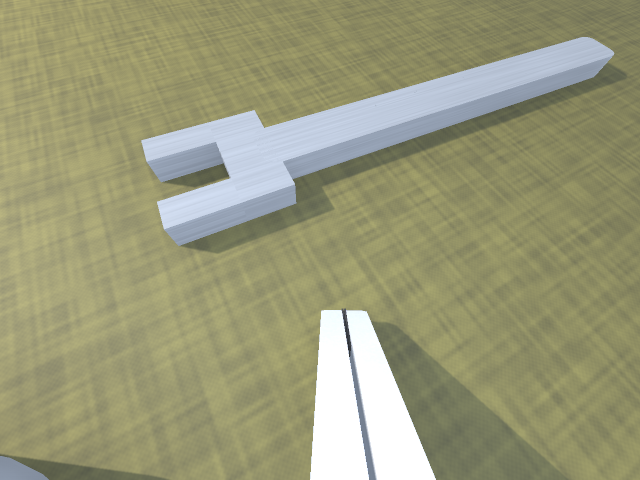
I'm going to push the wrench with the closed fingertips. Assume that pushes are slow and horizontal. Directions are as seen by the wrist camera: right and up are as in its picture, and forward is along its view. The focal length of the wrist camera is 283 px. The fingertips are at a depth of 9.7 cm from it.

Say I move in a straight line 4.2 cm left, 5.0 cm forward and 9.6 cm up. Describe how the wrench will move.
It slides, and turns clockwise by about 25° (seen from above).

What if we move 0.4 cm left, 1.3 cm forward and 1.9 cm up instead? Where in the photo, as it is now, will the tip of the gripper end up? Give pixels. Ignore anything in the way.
(330, 260)

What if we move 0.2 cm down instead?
(342, 322)

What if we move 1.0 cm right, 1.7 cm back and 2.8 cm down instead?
(381, 434)

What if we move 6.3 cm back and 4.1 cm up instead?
(385, 119)
